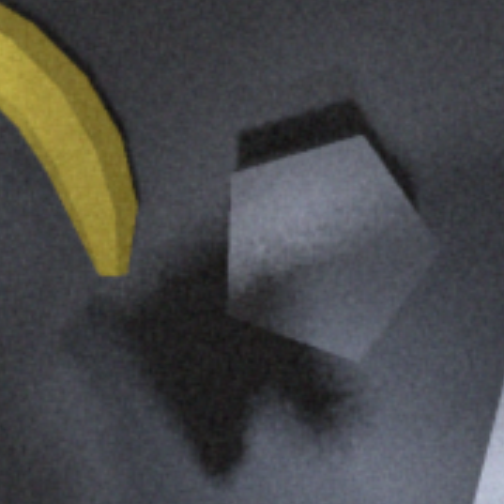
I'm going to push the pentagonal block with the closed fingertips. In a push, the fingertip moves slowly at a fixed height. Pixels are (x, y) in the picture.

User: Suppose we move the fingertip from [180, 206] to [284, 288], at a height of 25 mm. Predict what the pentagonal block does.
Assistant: It slides, and turns counterclockwise by about 35° (seen from above).
